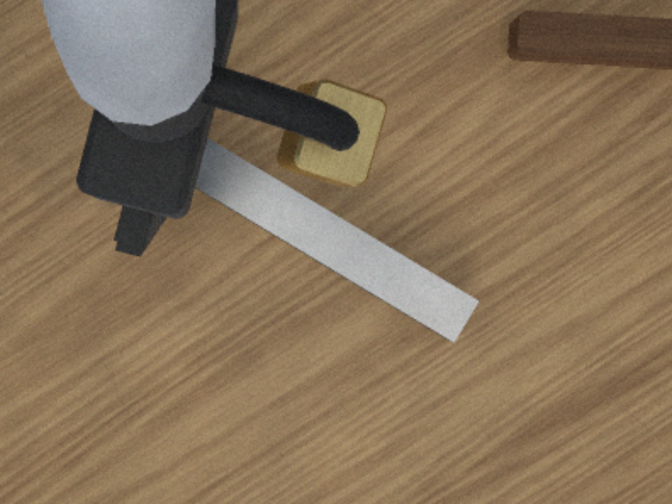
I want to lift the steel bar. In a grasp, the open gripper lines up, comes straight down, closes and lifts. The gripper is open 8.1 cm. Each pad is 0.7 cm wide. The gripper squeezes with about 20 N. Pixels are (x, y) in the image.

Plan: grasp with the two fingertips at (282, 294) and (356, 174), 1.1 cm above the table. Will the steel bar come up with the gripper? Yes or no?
Yes
